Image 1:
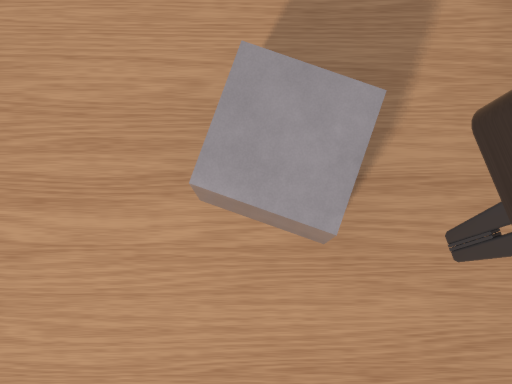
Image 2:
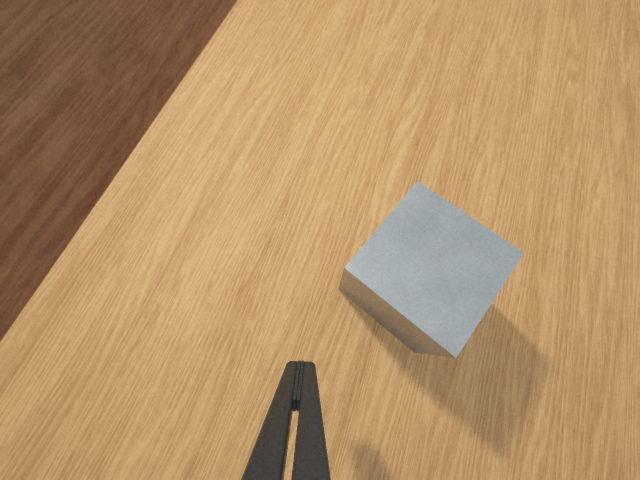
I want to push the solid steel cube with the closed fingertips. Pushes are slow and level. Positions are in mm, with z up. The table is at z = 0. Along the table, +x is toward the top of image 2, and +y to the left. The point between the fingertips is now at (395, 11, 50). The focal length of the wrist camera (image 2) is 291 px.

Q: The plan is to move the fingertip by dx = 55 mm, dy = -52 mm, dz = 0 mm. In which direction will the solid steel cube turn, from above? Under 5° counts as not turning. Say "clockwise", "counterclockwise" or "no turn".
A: clockwise

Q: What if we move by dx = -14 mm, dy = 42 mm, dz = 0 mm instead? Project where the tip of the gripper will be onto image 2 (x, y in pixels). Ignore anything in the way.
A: (207, 400)

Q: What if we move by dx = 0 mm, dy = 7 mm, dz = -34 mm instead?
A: (292, 361)
